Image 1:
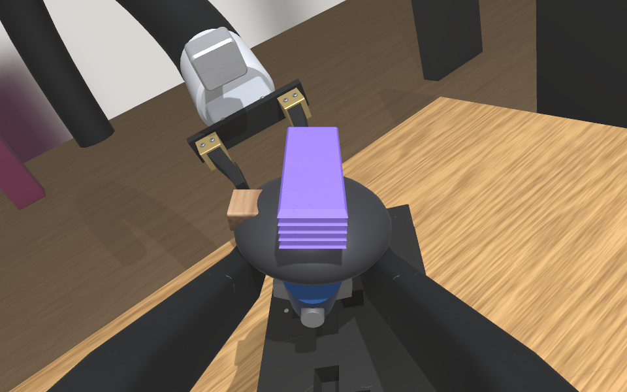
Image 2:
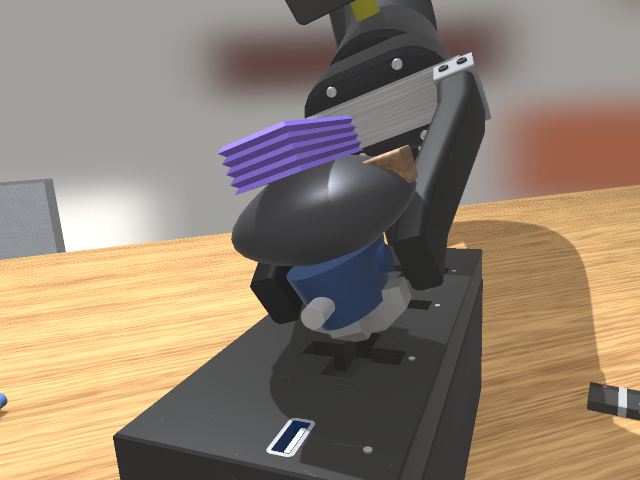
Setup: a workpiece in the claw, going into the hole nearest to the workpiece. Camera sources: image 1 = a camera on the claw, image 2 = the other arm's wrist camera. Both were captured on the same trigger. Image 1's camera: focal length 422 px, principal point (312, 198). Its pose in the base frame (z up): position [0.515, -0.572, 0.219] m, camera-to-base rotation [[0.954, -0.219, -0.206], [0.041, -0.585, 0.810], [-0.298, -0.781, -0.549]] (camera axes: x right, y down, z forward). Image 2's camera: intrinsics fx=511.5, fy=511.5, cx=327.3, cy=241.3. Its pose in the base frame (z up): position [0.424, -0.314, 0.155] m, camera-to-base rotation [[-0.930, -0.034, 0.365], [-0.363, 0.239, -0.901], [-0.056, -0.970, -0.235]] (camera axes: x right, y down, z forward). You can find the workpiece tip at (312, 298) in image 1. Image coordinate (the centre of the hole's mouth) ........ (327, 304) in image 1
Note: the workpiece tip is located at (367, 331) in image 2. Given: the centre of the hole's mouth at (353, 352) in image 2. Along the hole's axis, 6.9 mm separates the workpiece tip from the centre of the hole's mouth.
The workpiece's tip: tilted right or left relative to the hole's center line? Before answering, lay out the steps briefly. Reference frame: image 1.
Tip at (312, 298)
50 mm back along its center line: (312, 199)
If it were straight, that would be at (270, 205)
The difference has a component of 41.0 px right
At about 2.85 px/mm, that's 41.0 / 2.85 = 14.4 mm
Its back end leans asin(14.4 / 50) = 17° that way, so its tip points left
Final answer: Left

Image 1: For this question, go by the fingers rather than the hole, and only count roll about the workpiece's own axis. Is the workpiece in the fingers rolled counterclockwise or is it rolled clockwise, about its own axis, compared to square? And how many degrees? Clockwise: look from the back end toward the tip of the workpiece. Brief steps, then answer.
Across its tip, its midline runs from (296, 298) to (328, 298)
Square in the fingers, that would run from (296, 298) to (328, 298)
So it's rolled about 0°
Final answer: 0°

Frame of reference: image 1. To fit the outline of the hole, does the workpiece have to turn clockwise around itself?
Yes

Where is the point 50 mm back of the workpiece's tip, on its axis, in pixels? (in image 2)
(311, 177)

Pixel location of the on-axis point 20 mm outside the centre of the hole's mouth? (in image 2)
(350, 291)

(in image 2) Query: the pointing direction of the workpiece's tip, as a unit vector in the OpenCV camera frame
[0.34, 0.93, 0.14]

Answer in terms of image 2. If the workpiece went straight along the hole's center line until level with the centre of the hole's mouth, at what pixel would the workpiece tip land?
(368, 351)

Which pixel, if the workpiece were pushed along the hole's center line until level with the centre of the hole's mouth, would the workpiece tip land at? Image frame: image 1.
(317, 308)

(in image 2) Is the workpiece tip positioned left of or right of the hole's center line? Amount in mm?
Right, 4.7 mm

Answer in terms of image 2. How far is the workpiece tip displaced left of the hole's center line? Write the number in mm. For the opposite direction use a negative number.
-4.7
